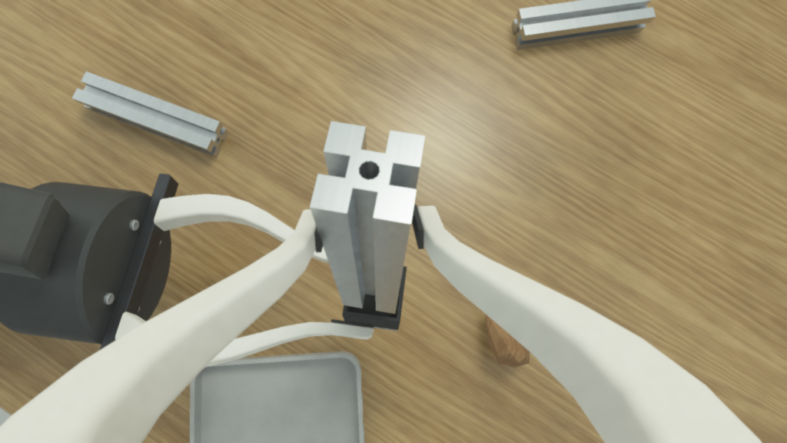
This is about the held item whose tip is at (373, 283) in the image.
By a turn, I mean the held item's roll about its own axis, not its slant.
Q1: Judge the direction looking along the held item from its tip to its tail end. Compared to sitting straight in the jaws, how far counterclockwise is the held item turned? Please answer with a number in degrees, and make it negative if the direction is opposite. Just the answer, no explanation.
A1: 12
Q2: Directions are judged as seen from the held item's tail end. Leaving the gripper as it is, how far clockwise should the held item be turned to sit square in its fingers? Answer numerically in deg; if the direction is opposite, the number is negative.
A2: -12
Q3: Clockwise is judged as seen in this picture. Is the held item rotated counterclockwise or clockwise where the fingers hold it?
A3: clockwise
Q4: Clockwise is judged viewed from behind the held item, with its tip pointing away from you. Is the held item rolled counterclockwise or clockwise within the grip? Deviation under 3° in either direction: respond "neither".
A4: clockwise
